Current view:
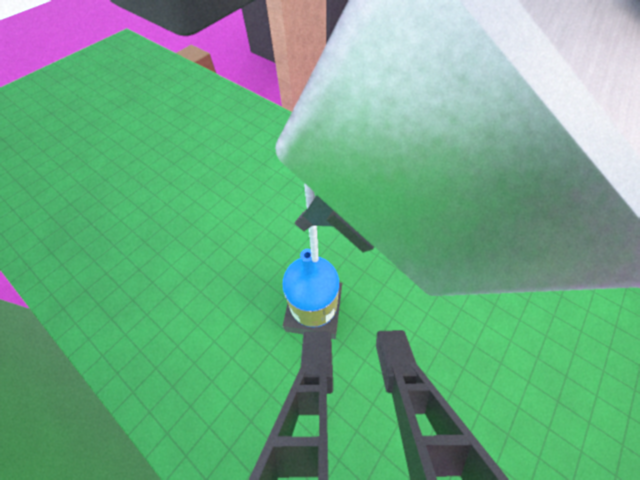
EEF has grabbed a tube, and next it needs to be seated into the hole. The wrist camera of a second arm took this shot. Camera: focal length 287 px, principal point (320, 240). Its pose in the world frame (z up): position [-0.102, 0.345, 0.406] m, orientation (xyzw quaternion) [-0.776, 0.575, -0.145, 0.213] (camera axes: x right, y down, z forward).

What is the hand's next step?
Shift the tube 0.65 cm to the left and 0.52 cm further from the camera. Then push it straight in.
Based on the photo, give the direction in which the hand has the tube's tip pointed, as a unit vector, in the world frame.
[0.00, 0.00, -1.00]
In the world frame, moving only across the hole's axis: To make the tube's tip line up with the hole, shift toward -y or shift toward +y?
+y
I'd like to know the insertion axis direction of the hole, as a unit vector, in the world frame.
[0.00, 0.00, -1.00]
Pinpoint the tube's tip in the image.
(315, 258)
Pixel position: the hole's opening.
(307, 255)
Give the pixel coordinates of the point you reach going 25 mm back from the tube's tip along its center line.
(314, 245)
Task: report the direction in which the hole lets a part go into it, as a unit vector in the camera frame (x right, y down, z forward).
[0.02, 0.50, 0.87]
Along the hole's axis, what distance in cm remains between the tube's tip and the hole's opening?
0.10 cm
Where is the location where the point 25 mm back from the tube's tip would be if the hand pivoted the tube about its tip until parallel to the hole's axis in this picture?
(314, 245)
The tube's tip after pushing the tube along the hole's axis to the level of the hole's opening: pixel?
(315, 259)
